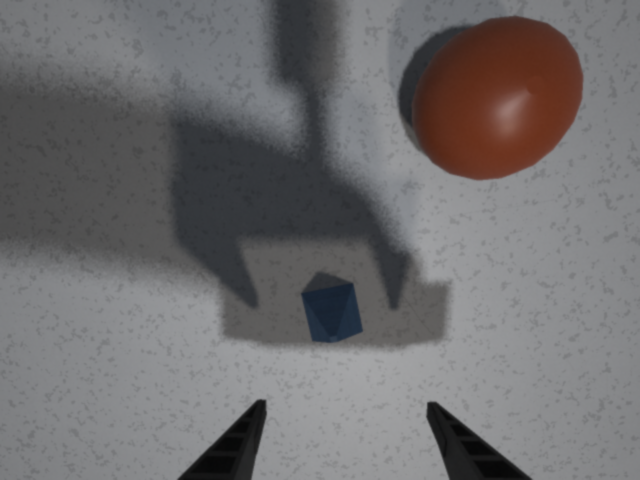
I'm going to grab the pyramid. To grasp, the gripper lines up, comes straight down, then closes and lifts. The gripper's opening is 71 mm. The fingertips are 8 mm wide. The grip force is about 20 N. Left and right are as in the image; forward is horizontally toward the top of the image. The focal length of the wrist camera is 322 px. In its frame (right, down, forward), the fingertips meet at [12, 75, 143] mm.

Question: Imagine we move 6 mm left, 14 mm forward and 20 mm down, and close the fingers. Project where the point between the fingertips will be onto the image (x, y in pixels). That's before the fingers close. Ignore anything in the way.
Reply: [331, 355]

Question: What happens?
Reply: The fingers miss it, and close on air.

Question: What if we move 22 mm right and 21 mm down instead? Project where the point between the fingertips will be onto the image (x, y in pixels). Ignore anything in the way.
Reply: [387, 379]
